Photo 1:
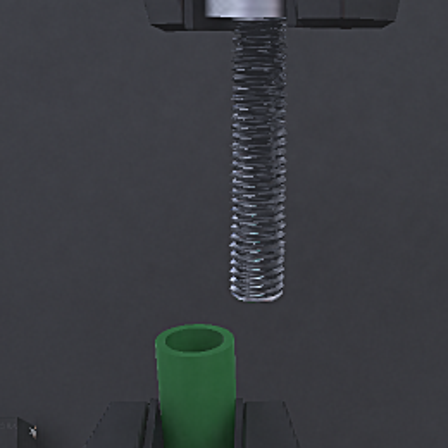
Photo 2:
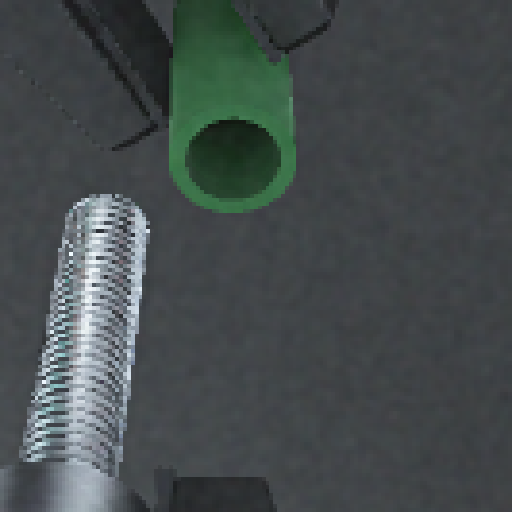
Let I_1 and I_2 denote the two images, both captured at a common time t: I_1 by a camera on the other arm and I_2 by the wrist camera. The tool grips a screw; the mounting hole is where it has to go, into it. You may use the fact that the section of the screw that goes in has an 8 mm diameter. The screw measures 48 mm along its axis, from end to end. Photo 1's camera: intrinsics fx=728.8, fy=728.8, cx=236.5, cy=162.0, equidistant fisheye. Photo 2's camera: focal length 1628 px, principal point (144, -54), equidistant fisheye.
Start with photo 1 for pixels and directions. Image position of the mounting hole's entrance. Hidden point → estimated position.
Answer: (194, 339)

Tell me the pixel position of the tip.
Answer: (256, 293)

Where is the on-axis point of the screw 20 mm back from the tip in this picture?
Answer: (258, 160)

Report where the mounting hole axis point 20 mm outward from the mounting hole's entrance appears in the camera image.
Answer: (188, 220)

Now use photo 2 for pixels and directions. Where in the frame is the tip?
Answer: (107, 225)

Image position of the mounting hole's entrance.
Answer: (233, 160)

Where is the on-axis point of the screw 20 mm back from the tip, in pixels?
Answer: (85, 362)

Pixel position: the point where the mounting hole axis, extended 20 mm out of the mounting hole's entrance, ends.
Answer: (236, 282)

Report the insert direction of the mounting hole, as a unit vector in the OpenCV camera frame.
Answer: [0.03, -0.43, 0.90]

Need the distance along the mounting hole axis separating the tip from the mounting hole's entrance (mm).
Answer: 10

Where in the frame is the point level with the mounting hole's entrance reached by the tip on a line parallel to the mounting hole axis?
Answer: (112, 165)

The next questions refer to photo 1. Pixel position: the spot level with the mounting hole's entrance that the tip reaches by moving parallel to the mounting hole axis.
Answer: (258, 355)

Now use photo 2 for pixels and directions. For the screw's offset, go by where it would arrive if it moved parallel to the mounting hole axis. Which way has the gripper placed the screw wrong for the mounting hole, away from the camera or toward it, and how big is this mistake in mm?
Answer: Away from the camera, 1 mm.

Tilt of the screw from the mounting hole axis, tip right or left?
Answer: Right

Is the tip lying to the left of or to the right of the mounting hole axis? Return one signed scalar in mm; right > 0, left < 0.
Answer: -12
